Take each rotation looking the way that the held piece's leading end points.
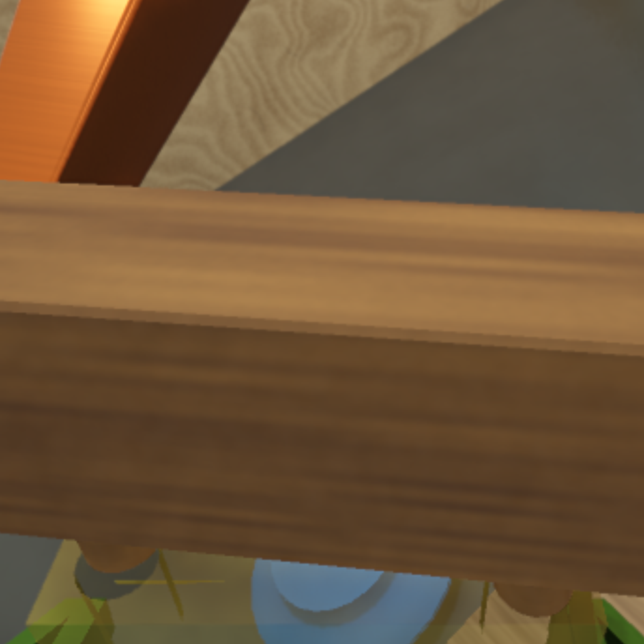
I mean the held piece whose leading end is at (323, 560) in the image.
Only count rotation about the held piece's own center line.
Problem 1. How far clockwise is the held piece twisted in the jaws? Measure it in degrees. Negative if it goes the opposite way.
-5

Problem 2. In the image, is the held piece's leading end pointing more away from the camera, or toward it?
Away
